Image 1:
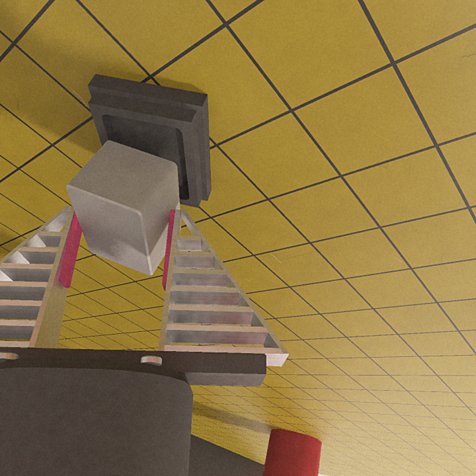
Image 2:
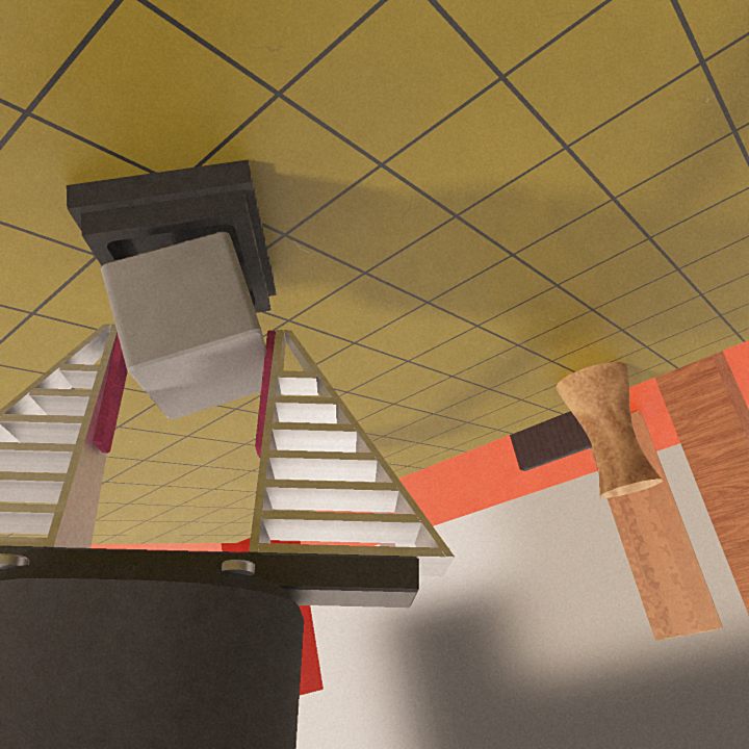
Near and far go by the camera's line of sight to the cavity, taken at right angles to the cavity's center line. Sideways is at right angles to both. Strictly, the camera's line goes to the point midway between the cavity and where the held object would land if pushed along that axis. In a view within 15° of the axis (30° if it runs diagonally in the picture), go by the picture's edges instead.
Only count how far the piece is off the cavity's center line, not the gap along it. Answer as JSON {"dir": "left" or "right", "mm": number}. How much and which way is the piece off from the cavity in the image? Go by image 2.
{"dir": "left", "mm": 2}
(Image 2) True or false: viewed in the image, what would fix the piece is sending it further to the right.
True
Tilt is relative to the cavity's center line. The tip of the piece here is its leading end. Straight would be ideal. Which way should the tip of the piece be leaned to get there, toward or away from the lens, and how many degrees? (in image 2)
Away from the lens, 3°
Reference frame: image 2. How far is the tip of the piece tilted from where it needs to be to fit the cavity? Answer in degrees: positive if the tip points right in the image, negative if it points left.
-9°
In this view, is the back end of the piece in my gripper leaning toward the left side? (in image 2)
No
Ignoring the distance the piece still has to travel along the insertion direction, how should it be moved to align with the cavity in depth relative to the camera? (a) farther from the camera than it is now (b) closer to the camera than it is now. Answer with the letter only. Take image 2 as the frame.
a
